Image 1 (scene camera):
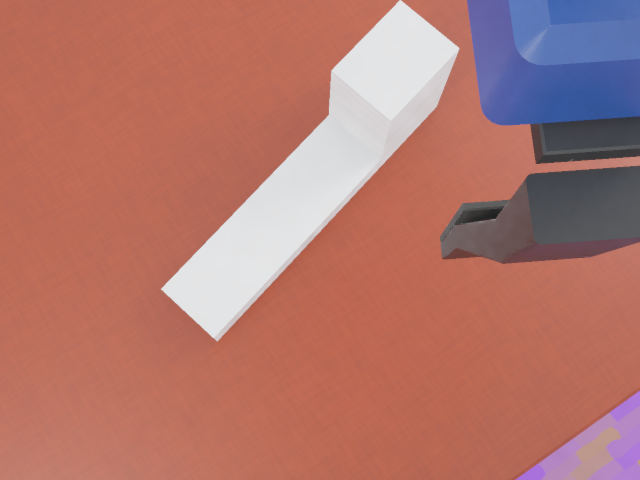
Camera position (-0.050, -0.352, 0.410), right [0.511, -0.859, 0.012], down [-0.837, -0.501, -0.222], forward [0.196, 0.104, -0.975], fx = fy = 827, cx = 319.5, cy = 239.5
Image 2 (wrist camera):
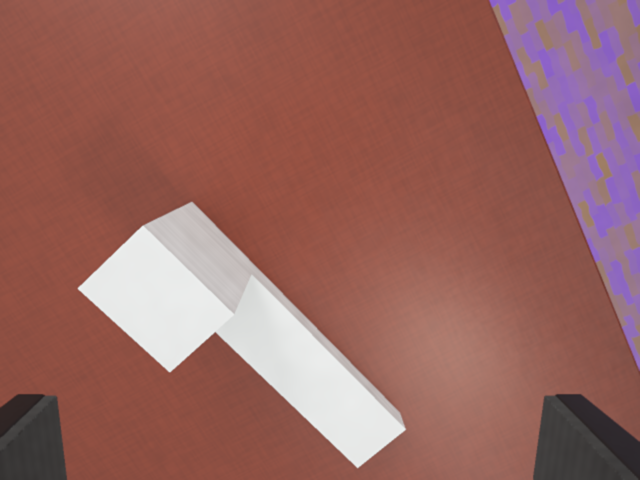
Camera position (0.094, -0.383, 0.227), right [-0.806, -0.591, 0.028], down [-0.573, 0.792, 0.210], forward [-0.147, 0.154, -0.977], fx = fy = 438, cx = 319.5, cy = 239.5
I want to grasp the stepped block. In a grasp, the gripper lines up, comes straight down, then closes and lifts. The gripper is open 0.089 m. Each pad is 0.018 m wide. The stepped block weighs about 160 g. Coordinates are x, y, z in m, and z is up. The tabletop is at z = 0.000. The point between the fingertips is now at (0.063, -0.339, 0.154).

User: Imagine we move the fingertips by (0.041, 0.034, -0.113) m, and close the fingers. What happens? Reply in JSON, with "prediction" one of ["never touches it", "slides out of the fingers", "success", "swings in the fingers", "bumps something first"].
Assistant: {"prediction": "success"}

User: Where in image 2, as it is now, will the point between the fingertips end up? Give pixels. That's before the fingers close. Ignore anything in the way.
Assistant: (184, 278)

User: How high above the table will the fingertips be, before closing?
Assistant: 0.041 m

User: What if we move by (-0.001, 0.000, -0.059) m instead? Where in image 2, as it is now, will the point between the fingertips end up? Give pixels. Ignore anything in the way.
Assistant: (307, 318)

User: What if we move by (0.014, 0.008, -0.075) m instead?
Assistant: (261, 295)

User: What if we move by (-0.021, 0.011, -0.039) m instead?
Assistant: (342, 412)

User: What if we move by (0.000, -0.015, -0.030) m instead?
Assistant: (340, 315)

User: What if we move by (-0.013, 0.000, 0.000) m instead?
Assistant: (357, 471)
